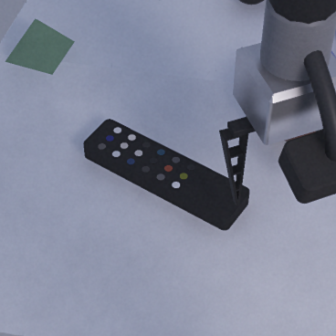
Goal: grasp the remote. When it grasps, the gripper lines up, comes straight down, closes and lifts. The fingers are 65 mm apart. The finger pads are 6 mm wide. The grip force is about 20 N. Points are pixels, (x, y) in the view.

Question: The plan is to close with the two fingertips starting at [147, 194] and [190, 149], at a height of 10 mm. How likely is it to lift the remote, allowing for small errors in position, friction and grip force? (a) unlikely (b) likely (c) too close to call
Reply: b
